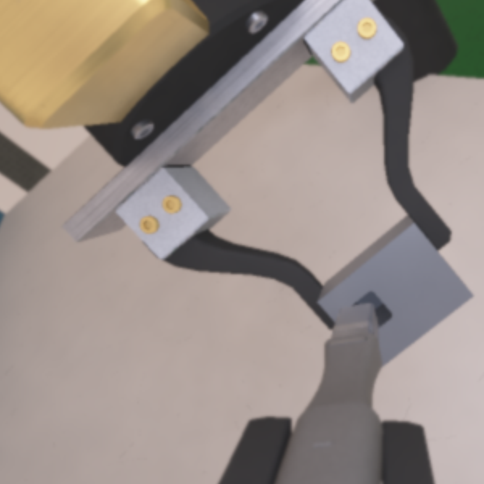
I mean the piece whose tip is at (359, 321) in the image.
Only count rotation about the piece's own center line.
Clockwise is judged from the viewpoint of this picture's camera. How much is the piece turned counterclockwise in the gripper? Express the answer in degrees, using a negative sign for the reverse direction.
12
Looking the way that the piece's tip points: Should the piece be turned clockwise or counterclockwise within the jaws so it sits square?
Clockwise
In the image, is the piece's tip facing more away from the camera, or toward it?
Away
